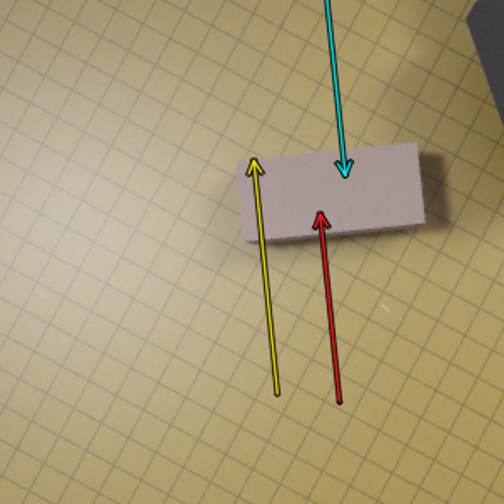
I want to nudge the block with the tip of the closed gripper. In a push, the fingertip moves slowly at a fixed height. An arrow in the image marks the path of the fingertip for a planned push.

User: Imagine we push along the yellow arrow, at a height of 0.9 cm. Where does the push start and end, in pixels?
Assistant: From (277, 394) to (253, 160)

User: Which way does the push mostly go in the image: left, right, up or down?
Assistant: up

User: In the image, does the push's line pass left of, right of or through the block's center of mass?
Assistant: Left of it

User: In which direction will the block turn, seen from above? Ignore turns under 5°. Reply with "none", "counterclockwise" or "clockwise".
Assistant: clockwise
